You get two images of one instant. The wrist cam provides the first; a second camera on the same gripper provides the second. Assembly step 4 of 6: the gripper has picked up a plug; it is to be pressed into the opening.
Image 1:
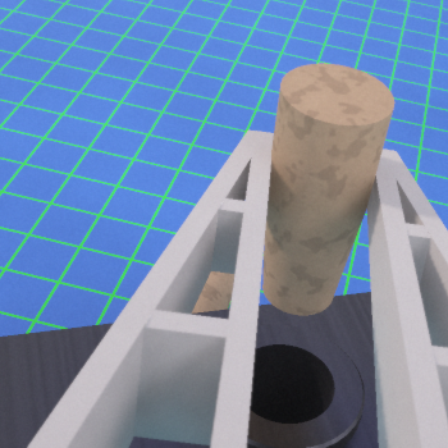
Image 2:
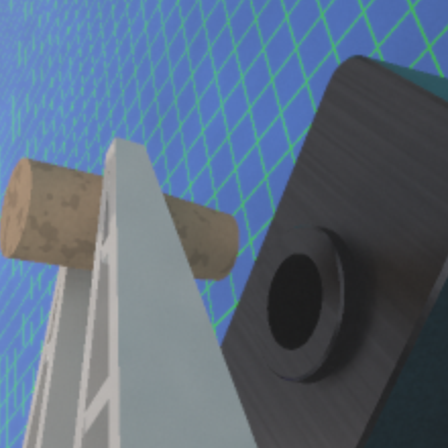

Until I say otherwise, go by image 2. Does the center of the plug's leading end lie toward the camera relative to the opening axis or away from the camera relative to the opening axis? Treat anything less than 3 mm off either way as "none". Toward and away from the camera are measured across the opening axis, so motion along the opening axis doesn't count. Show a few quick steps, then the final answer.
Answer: Image 2: leading end at (222, 247), opening at (293, 301)
Image 1: leading end at (298, 289), opening at (284, 382)
Let g be the gap along the axis, d the offset away from image 2's camera, and s the offset downward in image 2
s ≈ -6.0 mm
In image 2 it looks 11.3 mm out along the axis: 0.84 g + 0.54 d + 0.01 s = 11.3
In image 1 it looks -0.8 mm across the axis (right is positive): -0.77 d - 0.63 s = -0.8
Solving: g = 9.7 mm, d = 5.9 mm
=> Away
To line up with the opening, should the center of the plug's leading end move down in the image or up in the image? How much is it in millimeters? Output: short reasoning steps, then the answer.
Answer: Leading end at (222, 247), opening at (293, 301)
Gap along the axis ≈ 9.7 mm
Pushed straight in, it lands at (278, 257)
Its miss has a component of 39.8 px up in the image
Scale that way ≈ 6.68 px/mm
Offset = 39.8 / 6.68 = 6.0 mm
=> 6.0 mm down
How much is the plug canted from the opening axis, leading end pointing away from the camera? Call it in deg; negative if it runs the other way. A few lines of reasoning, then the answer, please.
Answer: Leading end at (222, 247)
30 mm back along its center line: (34, 211)
If it were straight, that would be at (34, 211)
The difference has a component of 0.0 px toward the camera
At about 1.97 px/mm, that's 0.0 / 1.97 = 0.0 mm
Its rear end leans asin(0.0 / 30) = 0° that way
=> 0
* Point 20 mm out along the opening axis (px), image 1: (306, 275)
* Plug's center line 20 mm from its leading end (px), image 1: (320, 176)
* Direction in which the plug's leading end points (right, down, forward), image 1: [-0.16, 0.84, 0.52]
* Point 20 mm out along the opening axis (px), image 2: (170, 279)
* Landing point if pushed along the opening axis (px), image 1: (288, 338)
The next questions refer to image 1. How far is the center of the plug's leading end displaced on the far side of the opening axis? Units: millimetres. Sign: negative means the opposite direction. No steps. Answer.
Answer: 8.4
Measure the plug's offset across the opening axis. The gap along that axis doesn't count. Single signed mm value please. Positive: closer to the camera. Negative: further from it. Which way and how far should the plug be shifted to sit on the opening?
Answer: 8.4
